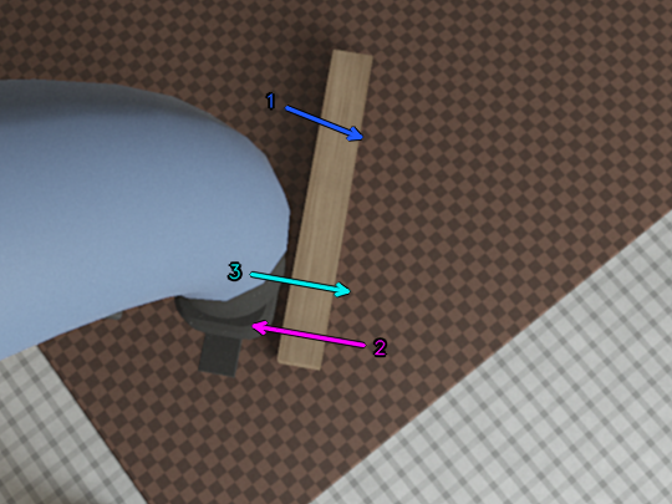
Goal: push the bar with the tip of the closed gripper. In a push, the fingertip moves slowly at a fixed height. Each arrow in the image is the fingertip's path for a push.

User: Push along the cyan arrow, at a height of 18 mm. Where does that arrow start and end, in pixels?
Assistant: From (252, 274) to (347, 291)

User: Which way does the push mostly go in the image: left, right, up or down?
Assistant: right

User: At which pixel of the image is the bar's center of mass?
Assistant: (326, 206)

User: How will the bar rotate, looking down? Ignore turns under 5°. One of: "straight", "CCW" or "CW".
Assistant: CCW
